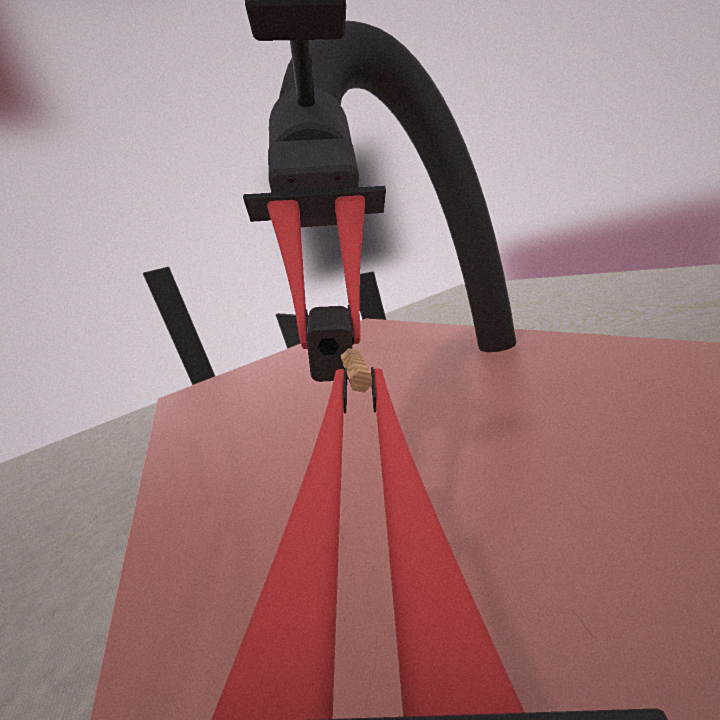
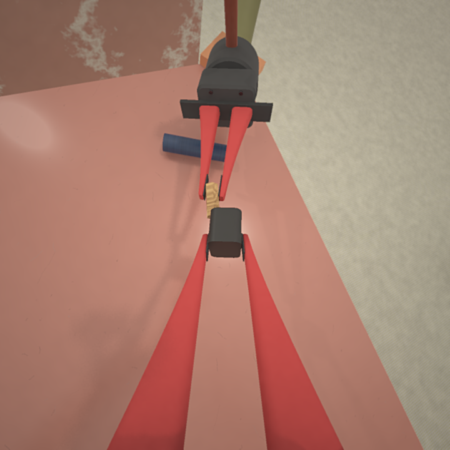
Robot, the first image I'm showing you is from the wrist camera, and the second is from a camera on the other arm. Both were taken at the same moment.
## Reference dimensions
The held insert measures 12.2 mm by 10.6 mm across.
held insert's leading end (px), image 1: (351, 357)
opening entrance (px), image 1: (328, 346)
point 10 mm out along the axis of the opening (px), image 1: (328, 356)
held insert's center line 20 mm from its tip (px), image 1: (357, 372)
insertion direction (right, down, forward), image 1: [-0.08, -0.51, 0.86]
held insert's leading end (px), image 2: (213, 216)
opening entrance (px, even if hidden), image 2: (227, 214)
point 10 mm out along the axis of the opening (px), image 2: (227, 204)
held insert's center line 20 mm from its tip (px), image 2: (212, 196)
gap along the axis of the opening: 1 mm
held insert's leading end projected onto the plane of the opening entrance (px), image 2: (213, 218)
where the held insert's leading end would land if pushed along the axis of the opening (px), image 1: (350, 356)

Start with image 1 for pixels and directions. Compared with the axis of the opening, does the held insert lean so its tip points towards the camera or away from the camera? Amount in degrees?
9° away

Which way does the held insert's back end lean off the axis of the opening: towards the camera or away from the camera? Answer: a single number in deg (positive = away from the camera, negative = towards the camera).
-9

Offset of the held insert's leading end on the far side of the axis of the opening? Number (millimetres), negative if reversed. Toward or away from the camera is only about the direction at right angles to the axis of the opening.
+7

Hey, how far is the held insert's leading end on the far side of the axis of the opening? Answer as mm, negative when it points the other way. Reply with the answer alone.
+7

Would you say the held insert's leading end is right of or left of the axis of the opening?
right

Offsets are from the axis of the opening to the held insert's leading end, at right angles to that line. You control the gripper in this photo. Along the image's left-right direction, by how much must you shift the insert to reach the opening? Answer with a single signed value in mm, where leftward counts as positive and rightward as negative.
+12 mm

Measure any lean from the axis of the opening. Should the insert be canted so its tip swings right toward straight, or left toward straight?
Right

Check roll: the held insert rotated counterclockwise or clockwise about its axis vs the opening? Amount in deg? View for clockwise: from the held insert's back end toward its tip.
19° clockwise

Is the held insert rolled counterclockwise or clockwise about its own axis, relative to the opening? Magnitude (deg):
19° clockwise
